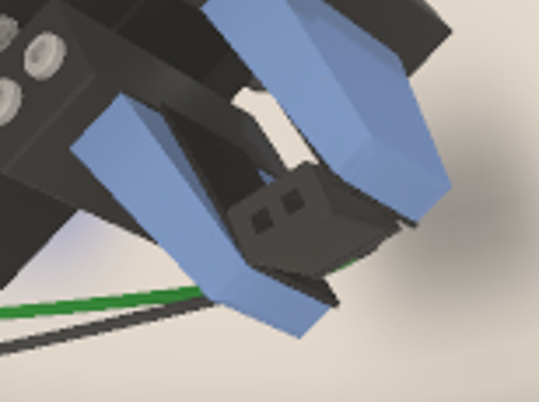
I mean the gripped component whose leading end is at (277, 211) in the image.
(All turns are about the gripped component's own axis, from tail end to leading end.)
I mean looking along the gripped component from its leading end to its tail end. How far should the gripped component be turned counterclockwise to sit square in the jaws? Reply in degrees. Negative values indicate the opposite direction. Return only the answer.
+14.3
